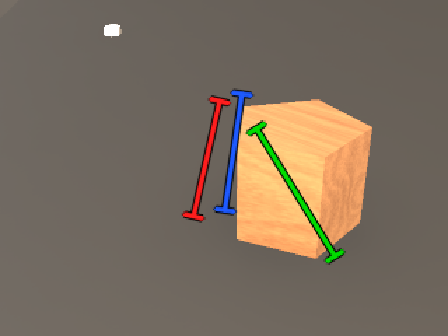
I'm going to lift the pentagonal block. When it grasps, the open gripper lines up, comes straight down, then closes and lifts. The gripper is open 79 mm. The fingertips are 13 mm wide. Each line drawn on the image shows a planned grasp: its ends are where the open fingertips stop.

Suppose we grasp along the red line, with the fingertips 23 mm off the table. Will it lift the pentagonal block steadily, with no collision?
No
